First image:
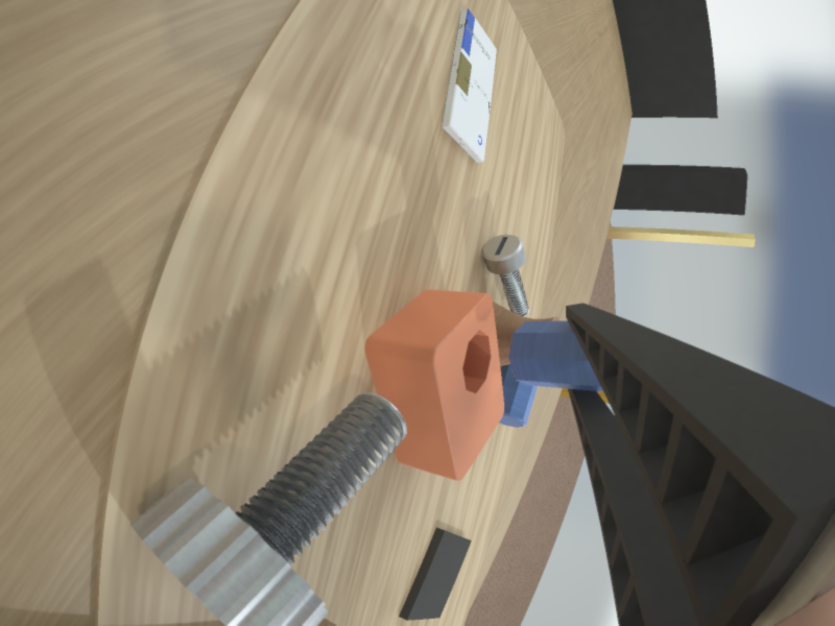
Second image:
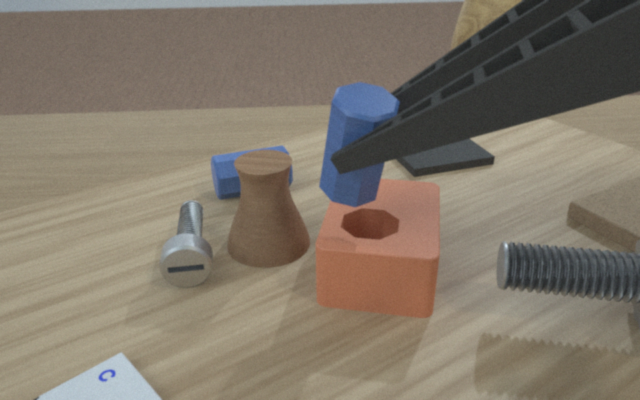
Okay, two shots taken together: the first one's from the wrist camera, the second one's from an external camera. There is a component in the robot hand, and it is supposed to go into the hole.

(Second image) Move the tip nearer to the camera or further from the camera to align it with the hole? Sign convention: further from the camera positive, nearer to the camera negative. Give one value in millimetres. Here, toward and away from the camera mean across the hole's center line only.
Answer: -0.2
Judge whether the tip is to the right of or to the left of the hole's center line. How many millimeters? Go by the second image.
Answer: left, 9.4 mm
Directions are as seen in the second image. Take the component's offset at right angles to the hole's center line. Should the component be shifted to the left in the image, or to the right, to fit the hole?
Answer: It should be shifted to the right.
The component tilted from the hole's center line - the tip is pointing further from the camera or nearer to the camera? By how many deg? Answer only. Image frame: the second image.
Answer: further, 13 degrees
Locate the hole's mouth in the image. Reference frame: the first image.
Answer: x=477, y=362
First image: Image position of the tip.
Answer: x=524, y=353
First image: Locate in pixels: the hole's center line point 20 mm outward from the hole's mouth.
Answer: x=524, y=369
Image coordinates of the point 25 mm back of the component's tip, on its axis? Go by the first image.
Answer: x=580, y=355
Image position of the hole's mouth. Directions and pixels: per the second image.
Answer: x=370, y=223
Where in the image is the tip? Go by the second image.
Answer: x=348, y=188
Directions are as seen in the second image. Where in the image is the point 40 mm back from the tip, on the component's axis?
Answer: x=365, y=107
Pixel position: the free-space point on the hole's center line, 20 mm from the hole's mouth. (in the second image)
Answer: x=371, y=182
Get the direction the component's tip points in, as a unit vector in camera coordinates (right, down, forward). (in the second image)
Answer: [-0.11, 0.73, 0.68]
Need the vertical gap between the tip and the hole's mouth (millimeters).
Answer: 16.7 mm
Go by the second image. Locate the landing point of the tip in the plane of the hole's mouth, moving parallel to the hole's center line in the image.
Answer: x=348, y=222
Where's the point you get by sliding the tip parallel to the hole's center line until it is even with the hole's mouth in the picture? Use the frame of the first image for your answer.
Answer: x=486, y=348
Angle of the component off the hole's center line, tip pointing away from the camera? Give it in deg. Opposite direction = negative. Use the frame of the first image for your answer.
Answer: 14
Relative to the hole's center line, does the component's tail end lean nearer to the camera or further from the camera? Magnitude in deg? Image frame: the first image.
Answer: nearer, 14 degrees
